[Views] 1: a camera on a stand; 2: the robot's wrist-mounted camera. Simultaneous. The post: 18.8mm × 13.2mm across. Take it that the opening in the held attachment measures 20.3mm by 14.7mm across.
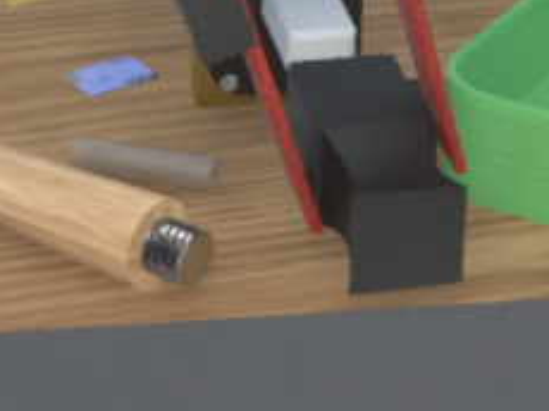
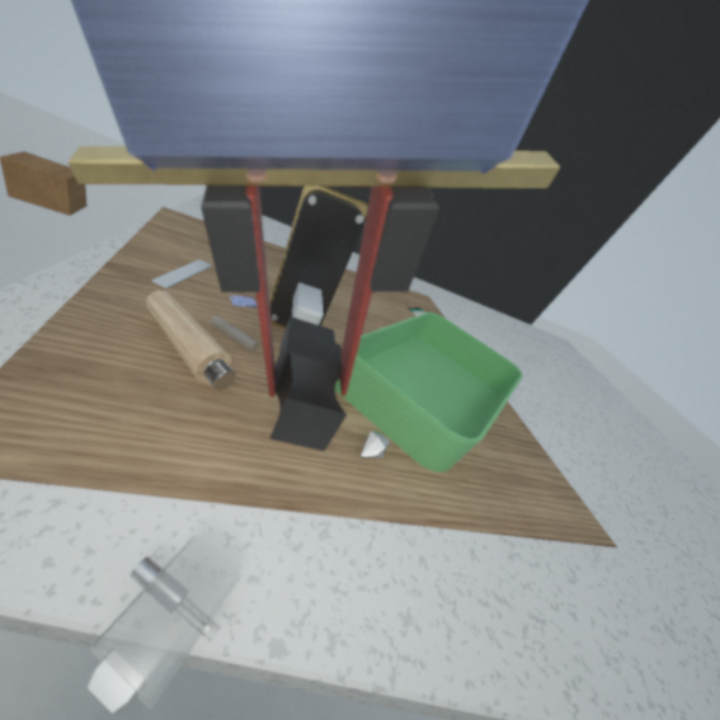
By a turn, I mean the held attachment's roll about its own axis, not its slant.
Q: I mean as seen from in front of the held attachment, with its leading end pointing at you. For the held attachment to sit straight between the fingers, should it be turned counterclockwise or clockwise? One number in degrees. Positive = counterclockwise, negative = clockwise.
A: -19
